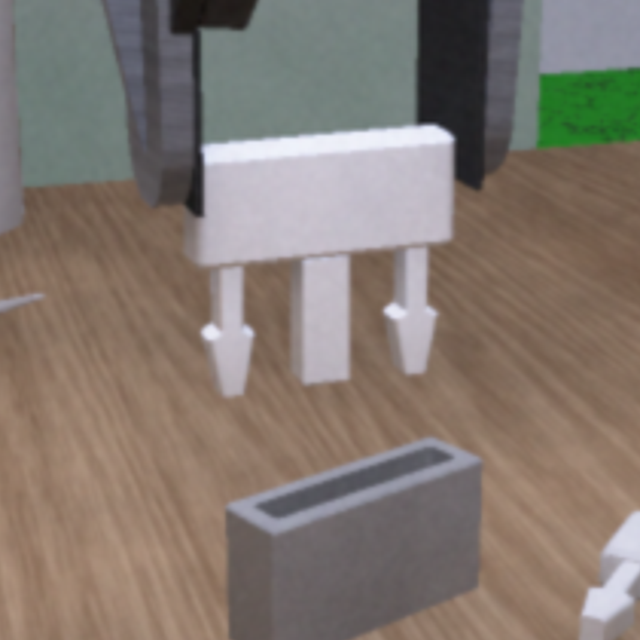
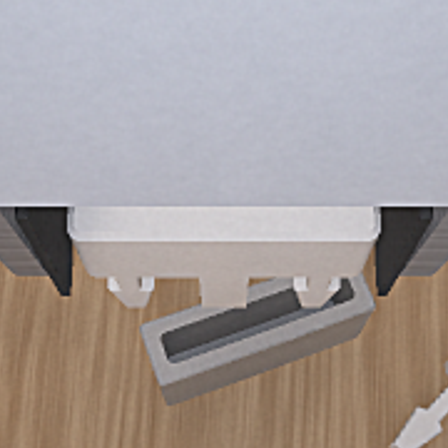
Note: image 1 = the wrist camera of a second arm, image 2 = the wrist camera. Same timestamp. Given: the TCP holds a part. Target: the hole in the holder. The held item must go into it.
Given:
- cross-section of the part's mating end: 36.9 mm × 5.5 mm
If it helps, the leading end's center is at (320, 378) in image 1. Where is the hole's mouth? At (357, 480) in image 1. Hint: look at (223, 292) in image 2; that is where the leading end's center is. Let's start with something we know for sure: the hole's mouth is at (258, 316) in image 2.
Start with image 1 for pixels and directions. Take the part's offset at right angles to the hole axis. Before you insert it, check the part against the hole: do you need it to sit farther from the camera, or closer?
Farther
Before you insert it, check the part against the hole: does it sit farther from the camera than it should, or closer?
Closer
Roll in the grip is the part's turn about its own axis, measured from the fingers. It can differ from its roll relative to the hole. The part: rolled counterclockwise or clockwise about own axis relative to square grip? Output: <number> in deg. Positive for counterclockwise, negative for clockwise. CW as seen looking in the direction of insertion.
0
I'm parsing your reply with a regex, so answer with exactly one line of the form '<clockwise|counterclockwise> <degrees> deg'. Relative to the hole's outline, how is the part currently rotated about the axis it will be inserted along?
clockwise 20 deg
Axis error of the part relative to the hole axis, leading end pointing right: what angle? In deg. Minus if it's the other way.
0
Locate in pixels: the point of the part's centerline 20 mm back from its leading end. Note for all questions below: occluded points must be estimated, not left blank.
(319, 254)
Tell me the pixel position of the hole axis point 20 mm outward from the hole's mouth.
(358, 362)
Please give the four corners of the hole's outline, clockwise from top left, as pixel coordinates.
(251, 505), (430, 445), (457, 457), (276, 519)
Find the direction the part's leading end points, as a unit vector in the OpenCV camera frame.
[0.04, 0.95, 0.30]
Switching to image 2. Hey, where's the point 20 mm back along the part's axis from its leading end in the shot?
(223, 253)
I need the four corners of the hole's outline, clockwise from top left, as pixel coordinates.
(158, 334), (343, 268), (356, 297), (169, 365)
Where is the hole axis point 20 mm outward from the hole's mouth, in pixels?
(263, 285)
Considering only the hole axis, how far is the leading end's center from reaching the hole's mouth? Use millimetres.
19 mm
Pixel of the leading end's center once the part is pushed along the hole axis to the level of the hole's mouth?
(223, 320)
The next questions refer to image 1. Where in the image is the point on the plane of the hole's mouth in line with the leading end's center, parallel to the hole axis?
(320, 488)
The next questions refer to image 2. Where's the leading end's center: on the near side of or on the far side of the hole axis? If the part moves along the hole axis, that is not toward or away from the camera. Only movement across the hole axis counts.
near side
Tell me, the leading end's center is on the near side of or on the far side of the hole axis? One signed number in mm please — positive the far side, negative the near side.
-1
